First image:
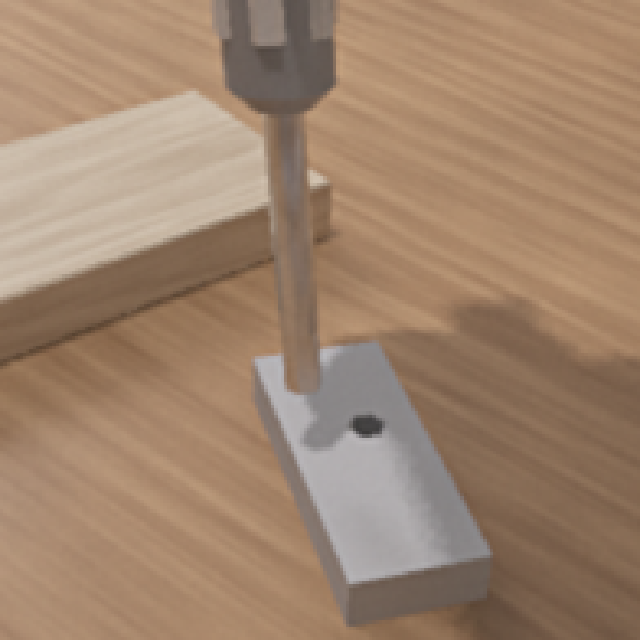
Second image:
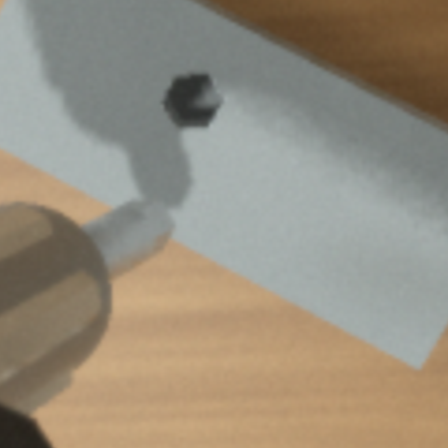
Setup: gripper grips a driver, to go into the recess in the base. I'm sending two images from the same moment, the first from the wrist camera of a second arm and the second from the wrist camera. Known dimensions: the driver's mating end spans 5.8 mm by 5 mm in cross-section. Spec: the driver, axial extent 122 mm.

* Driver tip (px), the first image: (303, 388)
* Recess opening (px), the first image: (367, 425)
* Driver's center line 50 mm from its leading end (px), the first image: (278, 54)
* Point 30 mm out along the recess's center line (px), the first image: (377, 268)
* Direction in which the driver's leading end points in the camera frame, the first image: [-0.01, 0.82, 0.58]
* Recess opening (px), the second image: (193, 101)
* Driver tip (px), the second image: (148, 225)
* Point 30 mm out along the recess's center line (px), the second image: (182, 144)
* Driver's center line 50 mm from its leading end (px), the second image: (8, 301)
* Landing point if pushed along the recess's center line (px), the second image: (153, 206)
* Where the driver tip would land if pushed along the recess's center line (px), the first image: (302, 442)
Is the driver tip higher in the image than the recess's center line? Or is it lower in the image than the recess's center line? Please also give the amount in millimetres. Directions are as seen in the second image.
Lower, 10.9 mm
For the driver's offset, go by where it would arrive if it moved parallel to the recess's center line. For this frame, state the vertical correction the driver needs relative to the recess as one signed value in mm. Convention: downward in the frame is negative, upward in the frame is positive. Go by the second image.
+10.9 mm
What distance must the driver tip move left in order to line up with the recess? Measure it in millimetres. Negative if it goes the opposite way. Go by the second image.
-3.5
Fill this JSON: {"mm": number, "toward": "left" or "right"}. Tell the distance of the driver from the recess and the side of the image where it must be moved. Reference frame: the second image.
{"mm": 3.5, "toward": "right"}
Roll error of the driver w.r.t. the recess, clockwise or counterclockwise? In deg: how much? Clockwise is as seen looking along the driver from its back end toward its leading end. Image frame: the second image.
0°
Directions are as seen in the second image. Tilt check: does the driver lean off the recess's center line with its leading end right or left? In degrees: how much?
Right, 10°
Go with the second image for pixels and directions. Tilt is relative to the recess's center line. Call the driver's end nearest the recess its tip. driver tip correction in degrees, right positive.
-10
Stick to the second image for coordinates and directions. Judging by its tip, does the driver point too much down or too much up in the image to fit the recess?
down
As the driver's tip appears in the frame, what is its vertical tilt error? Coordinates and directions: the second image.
Tip tilted down
